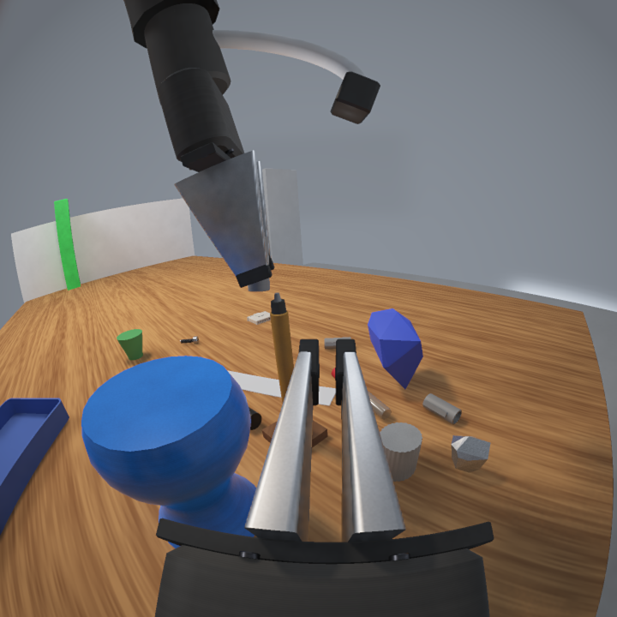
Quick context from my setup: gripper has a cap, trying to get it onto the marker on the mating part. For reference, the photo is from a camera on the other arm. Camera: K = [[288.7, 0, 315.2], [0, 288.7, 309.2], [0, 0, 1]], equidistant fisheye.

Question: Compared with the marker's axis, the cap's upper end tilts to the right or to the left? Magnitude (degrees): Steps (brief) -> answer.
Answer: Lower end at (259, 290)
10 mm back along its center line: (258, 274)
If it were straight, that would be at (257, 274)
The difference has a component of 1.1 px to the right
At about 1.59 px/mm, that's 1.1 / 1.59 = 0.7 mm
Its upper end leans asin(0.7 / 10) = 4° that way, so its lower end points to the left
Answer: 4 deg right

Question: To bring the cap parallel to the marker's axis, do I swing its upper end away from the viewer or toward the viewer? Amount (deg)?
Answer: 6 deg toward

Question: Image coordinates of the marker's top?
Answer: (276, 293)

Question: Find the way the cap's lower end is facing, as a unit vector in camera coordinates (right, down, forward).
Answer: [0.02, 0.98, 0.21]

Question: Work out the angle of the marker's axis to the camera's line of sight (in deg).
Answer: 75

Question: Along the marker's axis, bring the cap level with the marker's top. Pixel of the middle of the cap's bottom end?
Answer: (259, 293)
